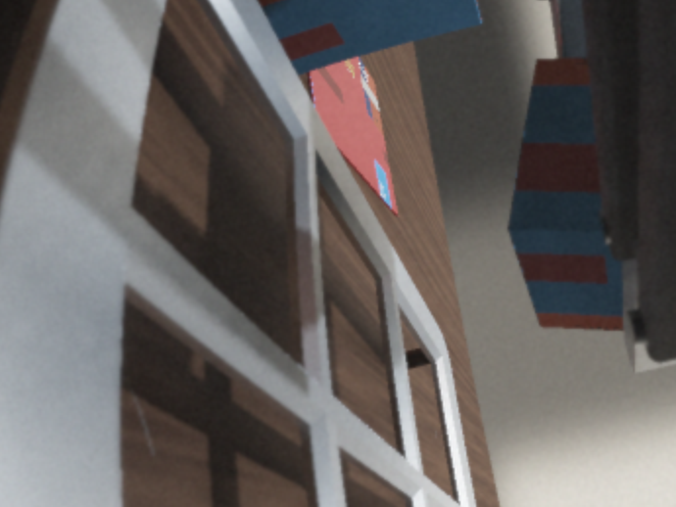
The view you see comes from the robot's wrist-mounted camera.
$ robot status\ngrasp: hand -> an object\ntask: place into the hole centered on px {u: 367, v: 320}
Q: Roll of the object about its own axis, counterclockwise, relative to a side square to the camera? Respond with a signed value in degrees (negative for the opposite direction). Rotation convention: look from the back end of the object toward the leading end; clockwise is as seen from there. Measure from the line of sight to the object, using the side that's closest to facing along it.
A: -34
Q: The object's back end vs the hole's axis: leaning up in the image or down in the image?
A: down
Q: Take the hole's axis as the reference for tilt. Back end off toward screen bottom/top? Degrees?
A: Toward screen bottom, 14°
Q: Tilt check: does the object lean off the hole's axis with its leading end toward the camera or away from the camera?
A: away
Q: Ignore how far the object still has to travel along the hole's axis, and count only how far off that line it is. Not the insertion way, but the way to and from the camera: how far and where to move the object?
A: 21.7 mm closer to the camera
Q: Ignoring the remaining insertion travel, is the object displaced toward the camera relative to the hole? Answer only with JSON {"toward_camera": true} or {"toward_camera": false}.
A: {"toward_camera": false}
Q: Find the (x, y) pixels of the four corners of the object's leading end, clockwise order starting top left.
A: (536, 58), (558, 175), (539, 327), (507, 229)
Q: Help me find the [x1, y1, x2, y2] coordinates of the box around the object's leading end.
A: [507, 58, 558, 327]
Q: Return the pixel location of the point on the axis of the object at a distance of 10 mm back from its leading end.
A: (589, 198)
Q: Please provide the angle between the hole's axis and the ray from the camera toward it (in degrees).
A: 76
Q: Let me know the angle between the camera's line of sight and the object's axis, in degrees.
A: 80
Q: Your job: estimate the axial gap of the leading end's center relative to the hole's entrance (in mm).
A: 32.4
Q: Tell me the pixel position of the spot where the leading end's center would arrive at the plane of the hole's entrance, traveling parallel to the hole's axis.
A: (374, 238)
